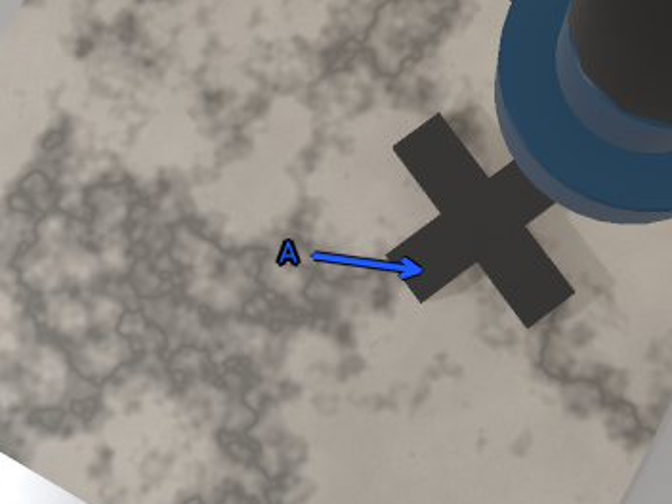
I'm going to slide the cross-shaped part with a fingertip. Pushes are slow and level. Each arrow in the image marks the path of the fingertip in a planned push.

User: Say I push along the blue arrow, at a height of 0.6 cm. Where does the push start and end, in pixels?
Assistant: From (315, 255) to (418, 270)

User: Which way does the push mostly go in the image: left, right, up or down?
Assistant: right

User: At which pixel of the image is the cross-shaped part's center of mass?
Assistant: (482, 220)

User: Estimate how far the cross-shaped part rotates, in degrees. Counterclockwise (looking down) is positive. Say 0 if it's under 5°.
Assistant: 13
